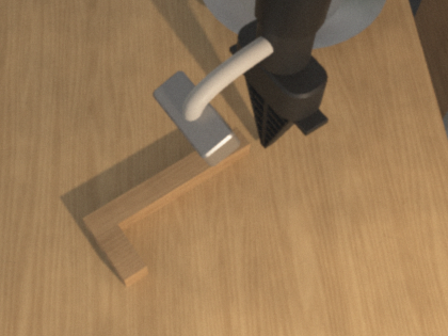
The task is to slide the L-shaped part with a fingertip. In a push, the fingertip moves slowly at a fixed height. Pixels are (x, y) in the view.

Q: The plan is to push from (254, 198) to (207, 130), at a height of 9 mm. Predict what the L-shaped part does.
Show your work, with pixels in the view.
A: In the view, it goes mostly up.
The center of mass is at (159, 199).
The push's line passes right of the center of mass.
Pushing up, right of the center of mass, turns it counterclockwise.
Answer: It slides, and turns counterclockwise by about 20° (seen from above).
